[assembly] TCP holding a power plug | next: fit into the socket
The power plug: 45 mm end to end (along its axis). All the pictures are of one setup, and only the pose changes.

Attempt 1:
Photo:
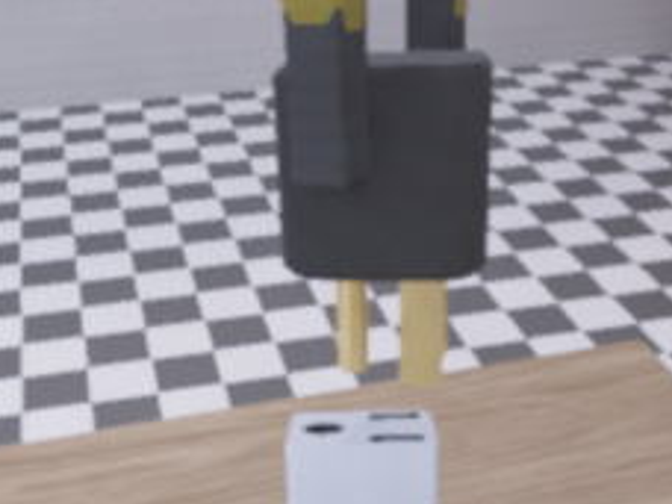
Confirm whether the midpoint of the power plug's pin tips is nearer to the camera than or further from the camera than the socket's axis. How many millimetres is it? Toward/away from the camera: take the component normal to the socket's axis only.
6 mm further
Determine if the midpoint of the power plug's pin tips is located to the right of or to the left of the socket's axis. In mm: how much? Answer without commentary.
5 mm right
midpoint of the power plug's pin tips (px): (391, 369)
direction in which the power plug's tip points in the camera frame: [0.03, 0.90, 0.43]

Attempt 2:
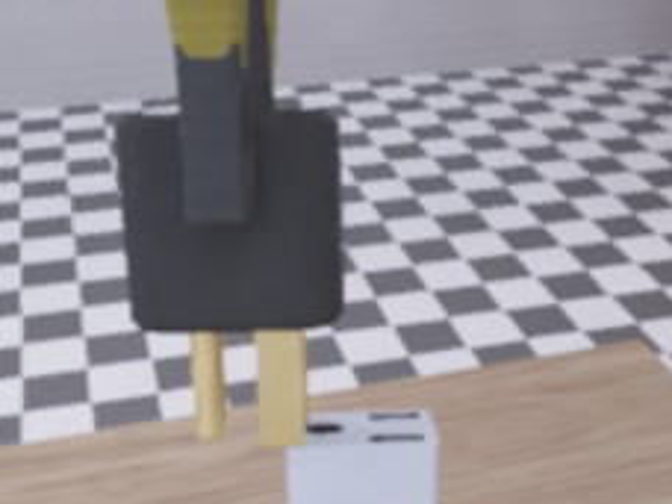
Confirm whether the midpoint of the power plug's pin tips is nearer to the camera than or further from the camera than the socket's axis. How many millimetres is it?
3 mm nearer
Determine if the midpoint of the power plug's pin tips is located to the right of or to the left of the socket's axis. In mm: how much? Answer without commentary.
17 mm left
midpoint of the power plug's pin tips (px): (252, 436)
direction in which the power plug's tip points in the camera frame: [0.03, 0.95, 0.30]

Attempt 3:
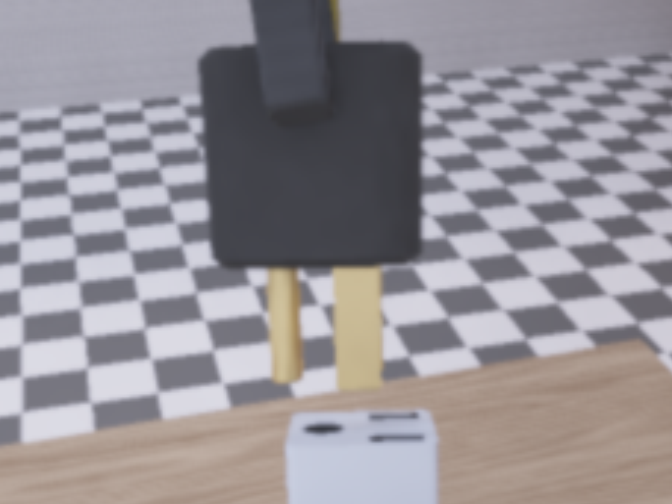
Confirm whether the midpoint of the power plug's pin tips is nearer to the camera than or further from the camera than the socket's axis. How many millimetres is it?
2 mm nearer
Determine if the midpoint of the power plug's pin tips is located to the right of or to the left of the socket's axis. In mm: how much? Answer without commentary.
5 mm left
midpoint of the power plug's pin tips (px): (326, 380)
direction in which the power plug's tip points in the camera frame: [0.03, 0.95, 0.30]

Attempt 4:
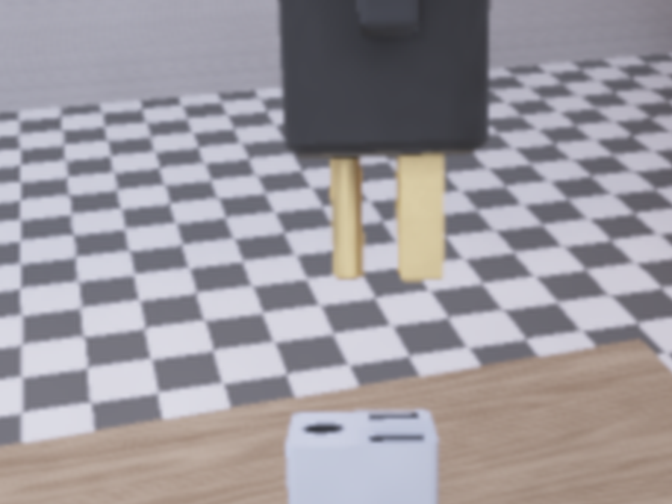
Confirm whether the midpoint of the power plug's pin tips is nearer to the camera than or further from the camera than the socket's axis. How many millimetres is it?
8 mm further
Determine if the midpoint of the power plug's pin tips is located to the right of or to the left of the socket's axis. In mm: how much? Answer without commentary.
4 mm right
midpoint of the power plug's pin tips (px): (386, 277)
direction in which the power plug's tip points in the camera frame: [0.03, 0.96, 0.27]

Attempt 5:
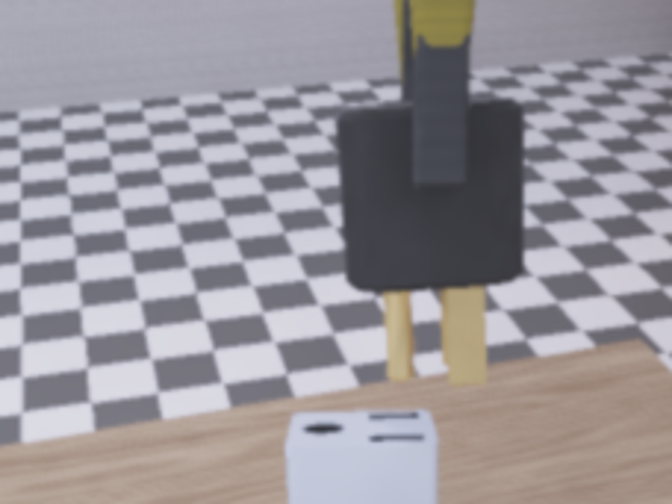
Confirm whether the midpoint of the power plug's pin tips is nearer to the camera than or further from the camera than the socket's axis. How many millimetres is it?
25 mm further
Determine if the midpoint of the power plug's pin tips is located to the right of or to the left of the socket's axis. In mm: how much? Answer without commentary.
12 mm right
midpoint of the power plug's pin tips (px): (434, 376)
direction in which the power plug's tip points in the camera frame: [0.07, 0.93, 0.36]

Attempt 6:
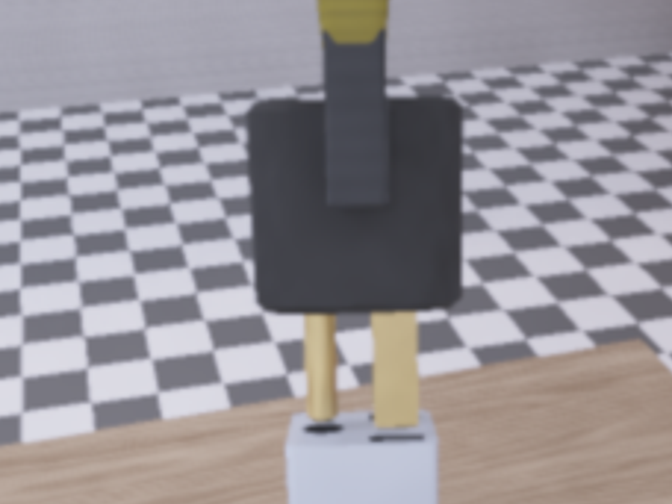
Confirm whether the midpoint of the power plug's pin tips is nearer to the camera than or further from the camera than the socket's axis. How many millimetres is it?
0 mm
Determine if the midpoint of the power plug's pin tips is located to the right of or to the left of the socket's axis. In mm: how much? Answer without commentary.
0 mm
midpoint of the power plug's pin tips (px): (361, 417)
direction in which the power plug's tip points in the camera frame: [0.03, 0.95, 0.30]

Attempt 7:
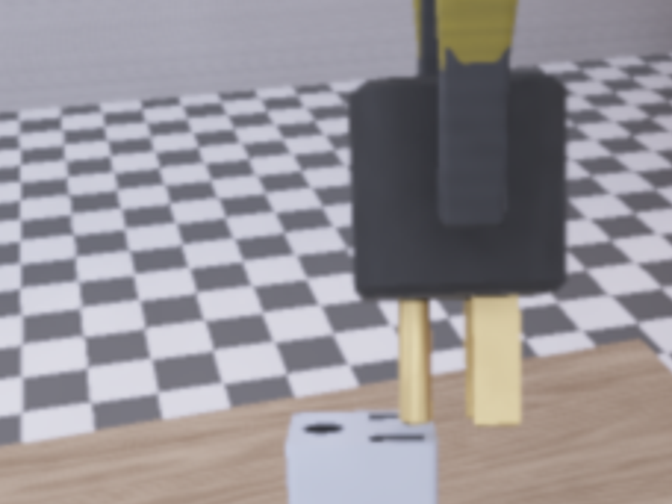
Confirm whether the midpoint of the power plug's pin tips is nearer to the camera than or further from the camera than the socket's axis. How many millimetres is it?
6 mm nearer
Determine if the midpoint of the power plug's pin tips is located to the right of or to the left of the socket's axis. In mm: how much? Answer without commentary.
14 mm right
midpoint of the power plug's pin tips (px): (456, 422)
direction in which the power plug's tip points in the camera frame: [0.03, 0.99, 0.13]

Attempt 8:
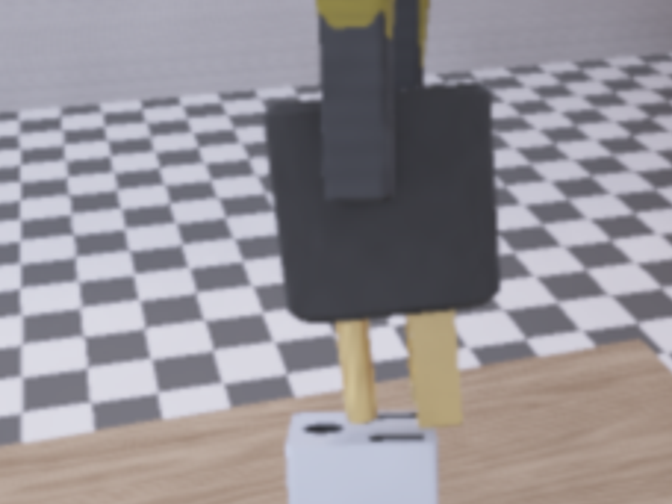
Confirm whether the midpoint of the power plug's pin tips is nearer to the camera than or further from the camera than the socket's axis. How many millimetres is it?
4 mm nearer
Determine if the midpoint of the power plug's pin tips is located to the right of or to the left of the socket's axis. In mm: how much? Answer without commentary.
6 mm right
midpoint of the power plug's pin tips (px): (401, 416)
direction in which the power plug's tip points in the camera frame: [0.10, 0.93, 0.35]
